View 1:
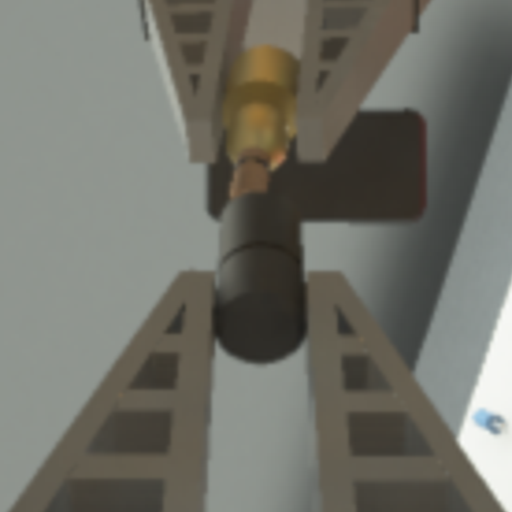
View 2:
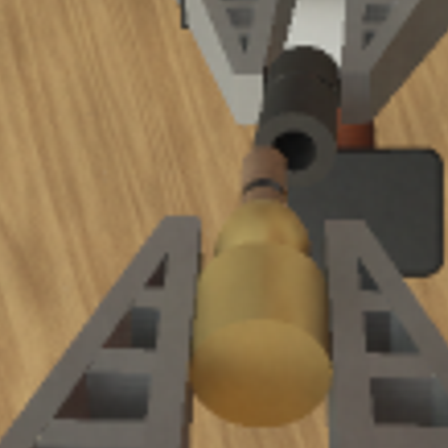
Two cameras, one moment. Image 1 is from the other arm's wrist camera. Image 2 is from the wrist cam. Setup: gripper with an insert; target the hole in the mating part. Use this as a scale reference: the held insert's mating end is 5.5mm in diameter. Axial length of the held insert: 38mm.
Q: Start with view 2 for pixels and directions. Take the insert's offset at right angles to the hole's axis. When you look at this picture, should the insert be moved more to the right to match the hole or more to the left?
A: right

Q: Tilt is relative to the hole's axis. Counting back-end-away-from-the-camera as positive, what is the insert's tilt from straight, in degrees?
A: 3 degrees

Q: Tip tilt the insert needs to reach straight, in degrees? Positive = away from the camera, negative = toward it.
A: +3°

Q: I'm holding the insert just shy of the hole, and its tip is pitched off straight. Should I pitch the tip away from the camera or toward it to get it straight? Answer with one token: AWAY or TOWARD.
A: AWAY

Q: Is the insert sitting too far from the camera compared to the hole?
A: No

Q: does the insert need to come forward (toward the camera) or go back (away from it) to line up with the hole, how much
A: back, 5.8 mm

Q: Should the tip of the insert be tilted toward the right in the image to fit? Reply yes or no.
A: yes

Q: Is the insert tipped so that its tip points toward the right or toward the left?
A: Its tip points toward the left.
